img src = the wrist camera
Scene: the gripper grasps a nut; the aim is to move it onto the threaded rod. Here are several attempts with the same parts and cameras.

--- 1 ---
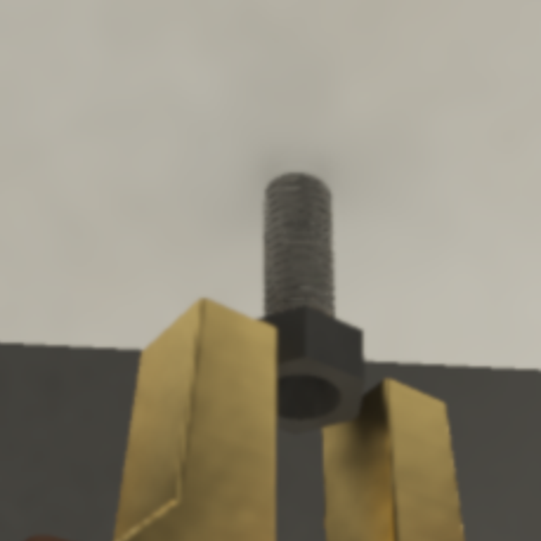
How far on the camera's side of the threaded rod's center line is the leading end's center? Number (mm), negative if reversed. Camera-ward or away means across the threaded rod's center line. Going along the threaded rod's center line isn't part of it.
0.0

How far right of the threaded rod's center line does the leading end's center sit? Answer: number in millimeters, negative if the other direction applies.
0.0
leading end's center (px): (299, 344)

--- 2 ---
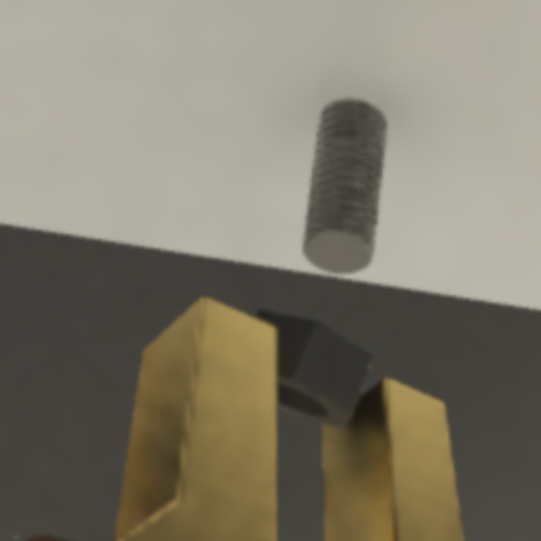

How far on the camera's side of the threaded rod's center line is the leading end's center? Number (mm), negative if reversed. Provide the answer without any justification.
-1.8

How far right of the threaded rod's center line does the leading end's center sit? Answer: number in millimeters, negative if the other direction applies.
-1.2
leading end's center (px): (315, 341)

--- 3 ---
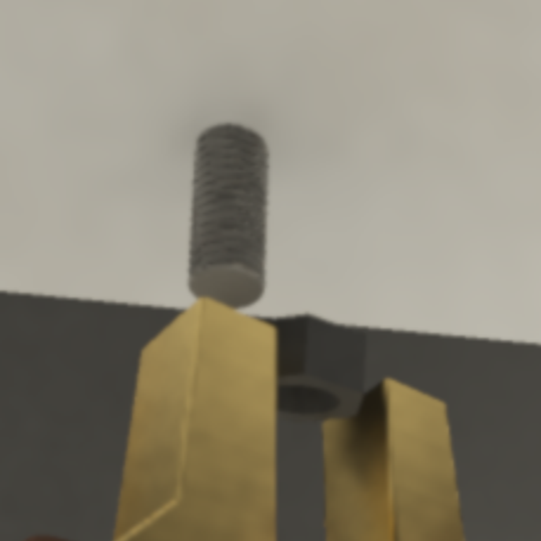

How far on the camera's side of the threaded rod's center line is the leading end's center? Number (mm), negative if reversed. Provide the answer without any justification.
-6.8

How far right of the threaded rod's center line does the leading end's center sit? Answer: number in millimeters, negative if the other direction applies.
8.0
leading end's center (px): (303, 340)

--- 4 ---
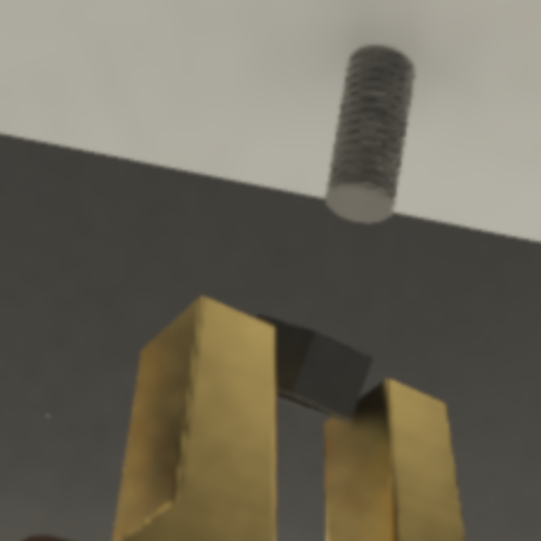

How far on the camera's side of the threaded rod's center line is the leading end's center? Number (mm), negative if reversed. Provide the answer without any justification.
1.5

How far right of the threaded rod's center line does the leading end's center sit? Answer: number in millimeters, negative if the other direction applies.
-2.3
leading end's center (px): (315, 340)

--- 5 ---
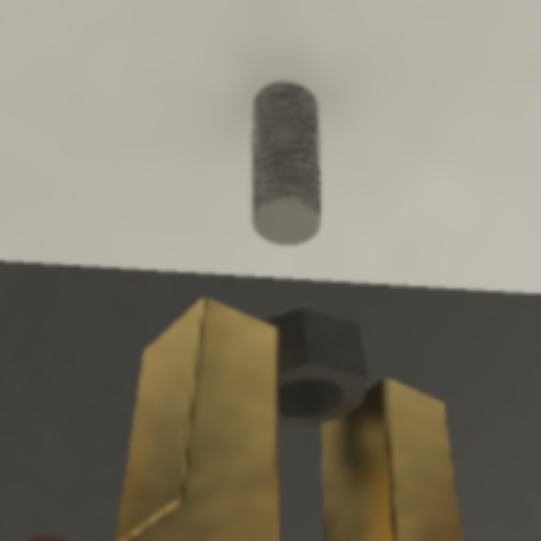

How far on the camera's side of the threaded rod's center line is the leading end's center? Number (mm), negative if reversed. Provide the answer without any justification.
-1.2

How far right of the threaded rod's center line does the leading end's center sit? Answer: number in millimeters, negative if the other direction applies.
0.8
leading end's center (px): (295, 343)

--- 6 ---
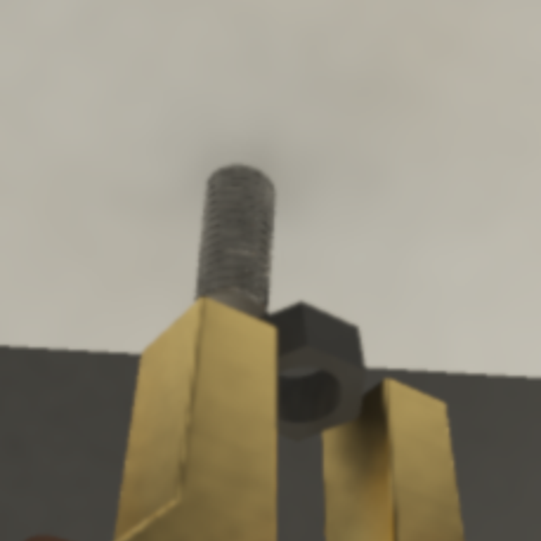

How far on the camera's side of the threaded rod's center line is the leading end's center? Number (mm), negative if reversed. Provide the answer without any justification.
-3.0

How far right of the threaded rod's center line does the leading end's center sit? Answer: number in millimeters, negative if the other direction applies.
7.1
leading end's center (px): (296, 349)

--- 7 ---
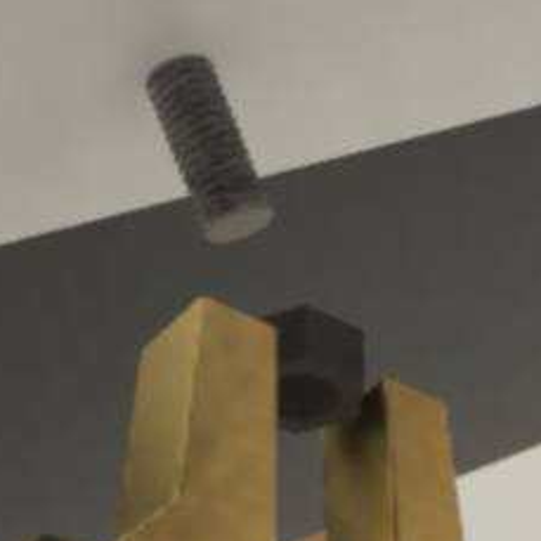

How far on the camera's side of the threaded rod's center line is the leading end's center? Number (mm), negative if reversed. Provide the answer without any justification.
-1.7

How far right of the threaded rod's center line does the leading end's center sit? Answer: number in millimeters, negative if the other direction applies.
1.1
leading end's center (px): (299, 344)

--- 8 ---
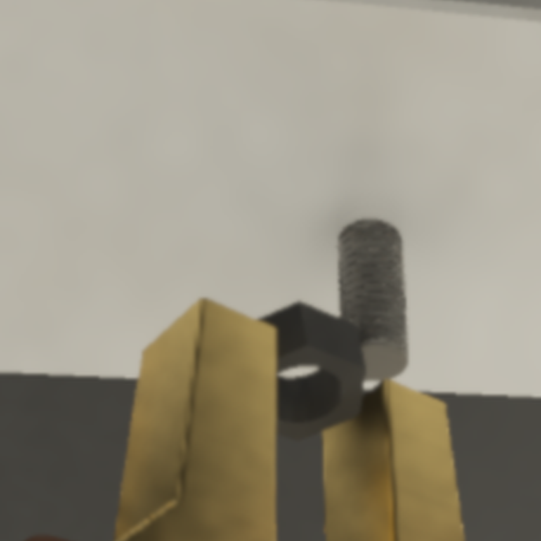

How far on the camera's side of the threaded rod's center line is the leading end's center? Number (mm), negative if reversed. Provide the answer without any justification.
6.5

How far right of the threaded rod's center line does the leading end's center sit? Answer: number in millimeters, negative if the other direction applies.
-8.9
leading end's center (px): (294, 348)
